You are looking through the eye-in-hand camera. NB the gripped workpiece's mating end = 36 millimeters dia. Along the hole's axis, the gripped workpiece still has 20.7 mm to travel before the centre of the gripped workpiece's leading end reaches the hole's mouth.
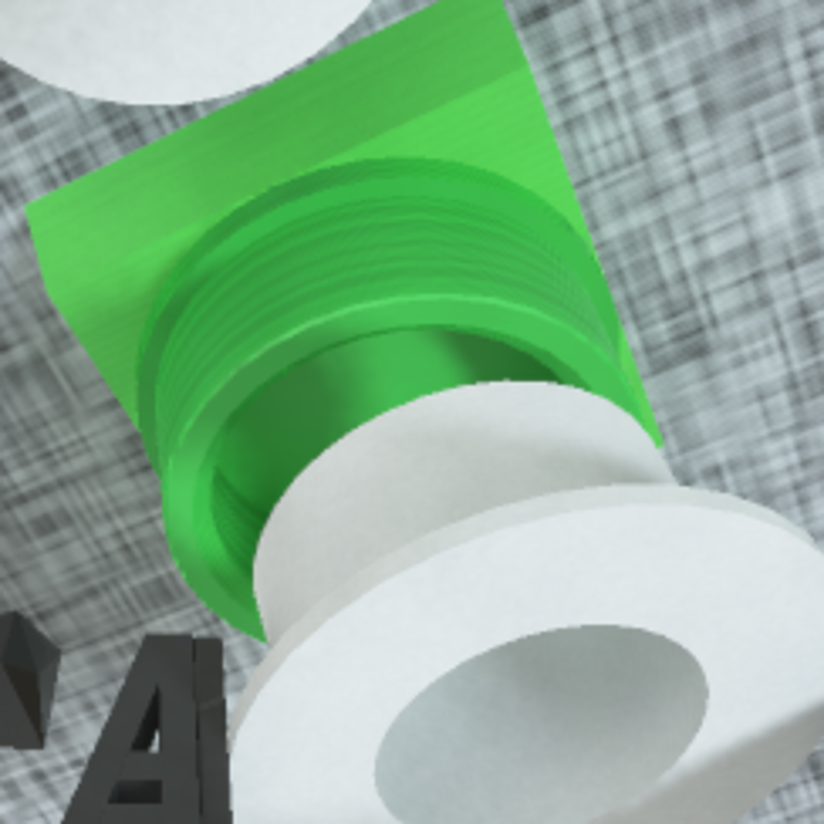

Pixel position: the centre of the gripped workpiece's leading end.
(459, 548)

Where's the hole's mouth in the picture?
(402, 501)

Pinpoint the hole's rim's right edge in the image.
(595, 450)

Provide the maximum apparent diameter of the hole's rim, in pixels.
388 px

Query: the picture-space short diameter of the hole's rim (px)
283 px

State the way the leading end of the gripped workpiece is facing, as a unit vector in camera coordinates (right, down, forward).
[-0.14, -0.70, 0.70]

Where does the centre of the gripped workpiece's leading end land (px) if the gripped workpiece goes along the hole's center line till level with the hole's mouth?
(418, 402)

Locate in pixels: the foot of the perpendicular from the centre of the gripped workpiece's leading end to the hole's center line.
(439, 648)

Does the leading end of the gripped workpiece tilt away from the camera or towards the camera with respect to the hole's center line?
towards

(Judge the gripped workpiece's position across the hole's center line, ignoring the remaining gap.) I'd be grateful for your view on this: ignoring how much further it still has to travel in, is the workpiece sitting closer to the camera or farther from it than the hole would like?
closer

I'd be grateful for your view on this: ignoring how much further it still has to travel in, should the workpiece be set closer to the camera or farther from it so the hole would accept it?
farther

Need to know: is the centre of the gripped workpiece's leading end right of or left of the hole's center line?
right

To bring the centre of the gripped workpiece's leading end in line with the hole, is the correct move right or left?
left
